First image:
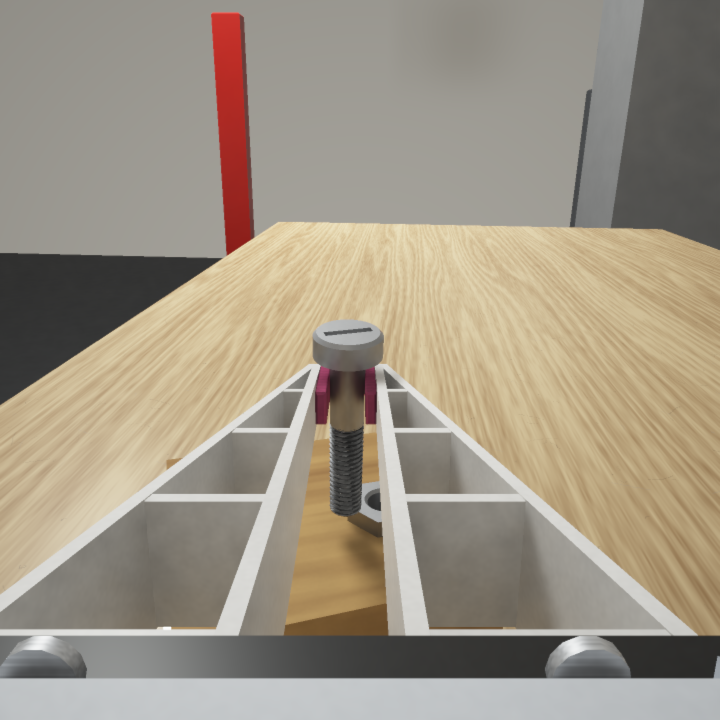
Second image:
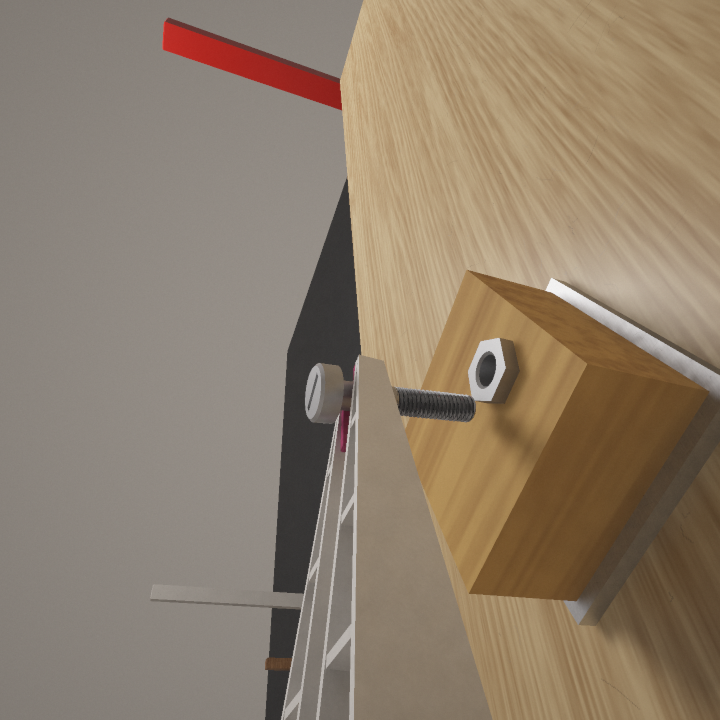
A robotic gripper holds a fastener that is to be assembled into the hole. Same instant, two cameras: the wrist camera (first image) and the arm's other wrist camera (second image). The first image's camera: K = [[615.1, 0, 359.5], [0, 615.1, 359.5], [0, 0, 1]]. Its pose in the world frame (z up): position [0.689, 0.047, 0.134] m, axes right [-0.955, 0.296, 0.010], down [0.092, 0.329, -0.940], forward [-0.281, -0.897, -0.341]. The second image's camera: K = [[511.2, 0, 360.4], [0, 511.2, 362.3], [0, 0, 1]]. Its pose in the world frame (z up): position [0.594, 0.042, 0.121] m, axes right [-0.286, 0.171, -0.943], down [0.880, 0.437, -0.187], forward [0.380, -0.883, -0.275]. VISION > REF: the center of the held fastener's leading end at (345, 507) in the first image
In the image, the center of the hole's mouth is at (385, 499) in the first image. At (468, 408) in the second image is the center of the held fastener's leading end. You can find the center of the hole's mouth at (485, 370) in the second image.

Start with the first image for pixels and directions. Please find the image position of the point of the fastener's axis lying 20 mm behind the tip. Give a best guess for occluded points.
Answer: (346, 438)

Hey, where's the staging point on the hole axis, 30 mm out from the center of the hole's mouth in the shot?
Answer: (388, 391)

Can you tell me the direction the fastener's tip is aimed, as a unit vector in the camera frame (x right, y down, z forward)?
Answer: [-0.02, 0.90, 0.44]

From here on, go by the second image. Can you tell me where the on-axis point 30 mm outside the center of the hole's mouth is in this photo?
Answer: (387, 349)

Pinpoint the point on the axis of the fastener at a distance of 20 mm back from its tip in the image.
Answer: (406, 402)

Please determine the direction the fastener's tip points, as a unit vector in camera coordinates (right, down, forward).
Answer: [0.93, 0.12, 0.36]

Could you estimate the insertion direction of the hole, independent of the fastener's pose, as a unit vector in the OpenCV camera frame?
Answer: [0.94, 0.19, 0.28]

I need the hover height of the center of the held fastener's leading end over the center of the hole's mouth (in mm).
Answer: 1.8

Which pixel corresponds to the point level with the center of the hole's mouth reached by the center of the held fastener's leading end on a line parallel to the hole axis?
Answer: (474, 409)

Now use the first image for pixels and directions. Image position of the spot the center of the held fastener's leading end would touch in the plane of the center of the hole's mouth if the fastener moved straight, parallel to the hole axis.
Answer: (345, 513)

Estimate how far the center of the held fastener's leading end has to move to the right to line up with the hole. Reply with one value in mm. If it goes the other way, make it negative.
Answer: 10.1

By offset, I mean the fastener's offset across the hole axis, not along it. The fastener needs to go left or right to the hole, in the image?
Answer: Right

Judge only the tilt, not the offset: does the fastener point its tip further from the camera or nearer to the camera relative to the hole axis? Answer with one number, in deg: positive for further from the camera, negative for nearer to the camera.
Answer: 6

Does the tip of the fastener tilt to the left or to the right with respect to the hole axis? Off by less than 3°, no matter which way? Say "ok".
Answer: ok

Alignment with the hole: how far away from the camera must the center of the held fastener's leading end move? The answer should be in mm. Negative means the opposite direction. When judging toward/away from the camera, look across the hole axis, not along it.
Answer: 6.5

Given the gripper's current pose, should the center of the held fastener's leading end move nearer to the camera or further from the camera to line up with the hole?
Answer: further

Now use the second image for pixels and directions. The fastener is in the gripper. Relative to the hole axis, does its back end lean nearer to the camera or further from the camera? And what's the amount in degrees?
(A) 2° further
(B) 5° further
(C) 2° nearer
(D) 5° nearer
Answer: D

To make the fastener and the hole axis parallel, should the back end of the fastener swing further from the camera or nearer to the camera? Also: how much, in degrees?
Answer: 5° further
